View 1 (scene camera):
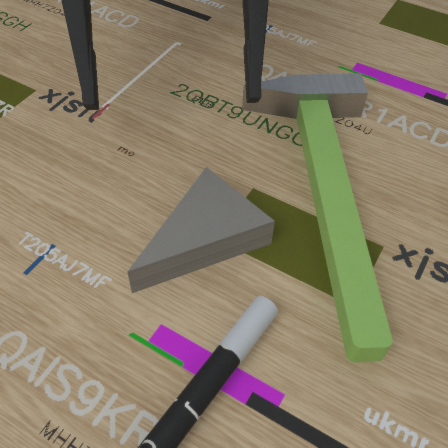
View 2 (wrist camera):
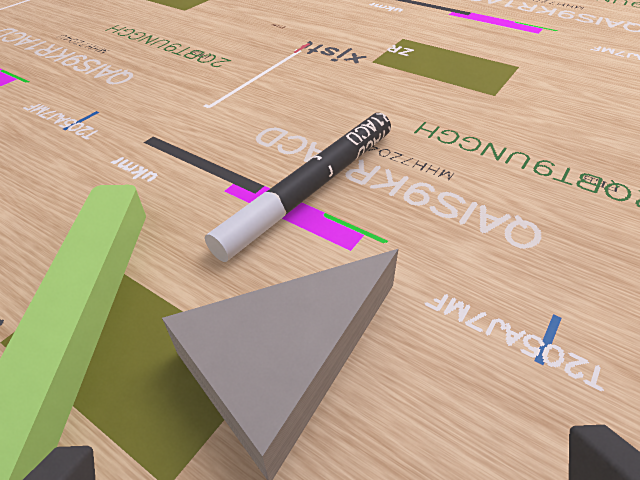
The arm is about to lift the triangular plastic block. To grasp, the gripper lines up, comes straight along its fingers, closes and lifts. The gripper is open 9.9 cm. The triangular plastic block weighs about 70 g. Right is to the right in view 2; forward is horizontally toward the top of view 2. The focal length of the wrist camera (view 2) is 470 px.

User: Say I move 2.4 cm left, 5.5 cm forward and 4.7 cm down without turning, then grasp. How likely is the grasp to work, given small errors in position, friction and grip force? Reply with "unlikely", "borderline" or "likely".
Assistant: borderline
